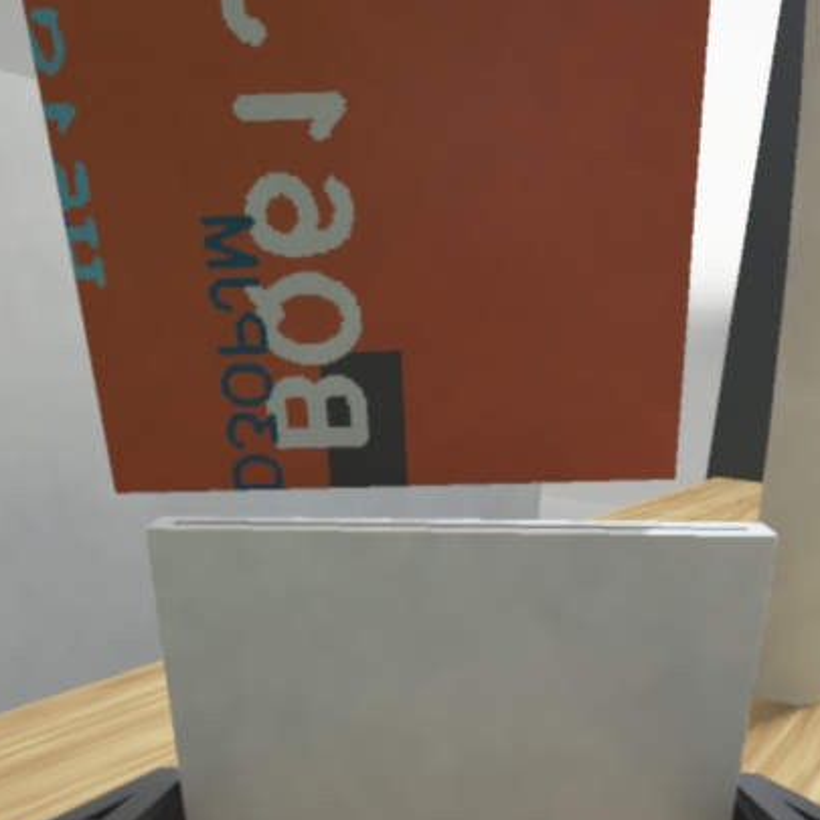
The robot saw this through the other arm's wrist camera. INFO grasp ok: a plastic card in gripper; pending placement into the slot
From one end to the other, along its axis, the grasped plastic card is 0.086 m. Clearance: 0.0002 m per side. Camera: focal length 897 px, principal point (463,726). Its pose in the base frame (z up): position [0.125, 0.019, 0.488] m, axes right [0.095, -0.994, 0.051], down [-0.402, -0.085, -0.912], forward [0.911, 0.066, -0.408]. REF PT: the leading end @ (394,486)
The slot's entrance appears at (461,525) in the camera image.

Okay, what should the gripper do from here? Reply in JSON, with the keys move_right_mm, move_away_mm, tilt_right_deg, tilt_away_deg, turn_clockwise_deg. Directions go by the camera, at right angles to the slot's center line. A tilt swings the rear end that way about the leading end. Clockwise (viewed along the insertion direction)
{"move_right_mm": 6.4, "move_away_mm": -3.4, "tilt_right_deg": 2, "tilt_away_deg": 0, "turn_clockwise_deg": 0}

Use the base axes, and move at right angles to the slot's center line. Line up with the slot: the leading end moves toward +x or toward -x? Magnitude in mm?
3 mm -x

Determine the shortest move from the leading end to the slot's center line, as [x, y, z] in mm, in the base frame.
[-2.6, -6.8, 0.2]

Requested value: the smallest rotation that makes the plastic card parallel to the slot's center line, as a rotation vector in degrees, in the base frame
[2, 1, 0]
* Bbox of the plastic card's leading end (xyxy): [129, 478, 661, 493]
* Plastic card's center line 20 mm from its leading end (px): (381,252)
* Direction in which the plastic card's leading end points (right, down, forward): [0.02, 0.90, 0.43]
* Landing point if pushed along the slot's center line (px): (395,517)
